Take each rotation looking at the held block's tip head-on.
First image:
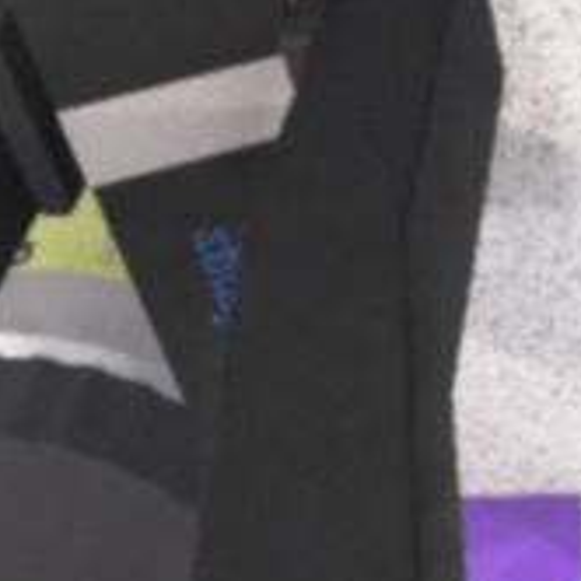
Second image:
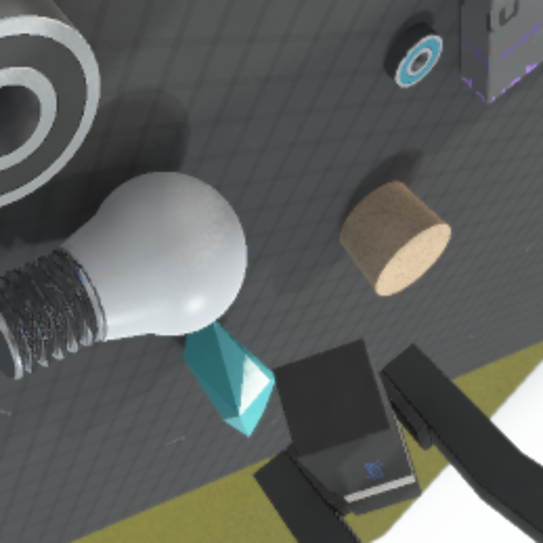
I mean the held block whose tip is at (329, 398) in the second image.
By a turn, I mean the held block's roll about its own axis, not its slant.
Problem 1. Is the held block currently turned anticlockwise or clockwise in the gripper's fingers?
Clockwise

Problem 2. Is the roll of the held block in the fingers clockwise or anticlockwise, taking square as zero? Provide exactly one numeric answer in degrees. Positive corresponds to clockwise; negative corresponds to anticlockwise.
22
